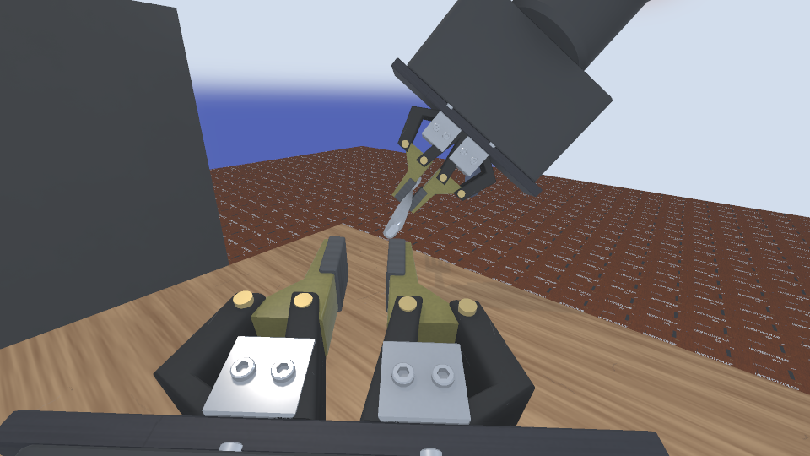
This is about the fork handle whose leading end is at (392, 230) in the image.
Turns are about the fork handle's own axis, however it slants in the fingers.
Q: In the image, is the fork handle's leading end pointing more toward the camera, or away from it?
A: toward

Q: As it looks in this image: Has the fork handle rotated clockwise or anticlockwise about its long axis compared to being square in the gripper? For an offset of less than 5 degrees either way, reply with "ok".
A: ok

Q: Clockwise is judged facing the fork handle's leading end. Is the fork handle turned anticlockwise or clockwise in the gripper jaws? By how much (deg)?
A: 1 degree clockwise
